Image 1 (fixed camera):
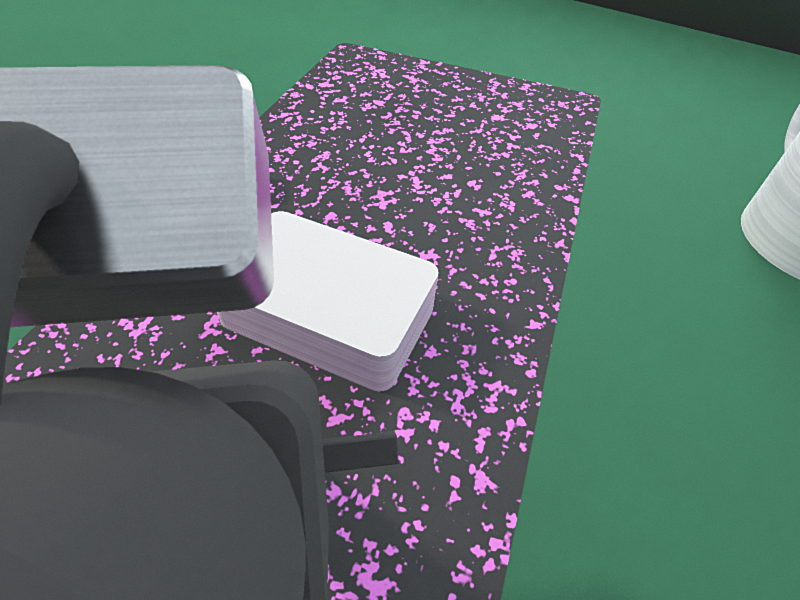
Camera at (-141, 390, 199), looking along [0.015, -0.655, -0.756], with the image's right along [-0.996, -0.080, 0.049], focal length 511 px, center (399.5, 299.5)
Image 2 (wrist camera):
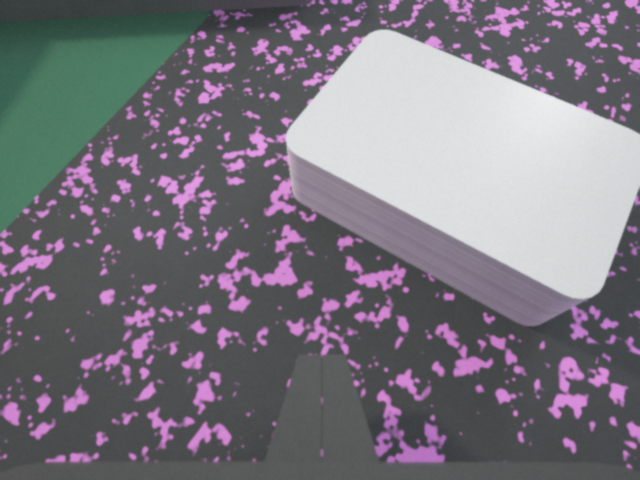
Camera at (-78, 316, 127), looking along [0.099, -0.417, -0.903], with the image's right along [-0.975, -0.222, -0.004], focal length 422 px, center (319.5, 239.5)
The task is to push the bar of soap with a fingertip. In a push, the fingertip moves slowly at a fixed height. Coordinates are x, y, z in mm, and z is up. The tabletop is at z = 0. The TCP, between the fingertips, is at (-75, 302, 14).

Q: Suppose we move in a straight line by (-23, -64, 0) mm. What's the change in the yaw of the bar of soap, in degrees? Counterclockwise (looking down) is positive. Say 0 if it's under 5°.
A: 0

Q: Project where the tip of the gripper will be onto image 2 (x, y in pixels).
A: (439, 187)

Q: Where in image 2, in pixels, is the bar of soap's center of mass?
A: (452, 169)

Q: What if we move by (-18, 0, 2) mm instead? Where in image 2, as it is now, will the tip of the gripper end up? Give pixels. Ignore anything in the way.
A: (391, 392)

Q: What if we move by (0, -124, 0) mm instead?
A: (394, 44)
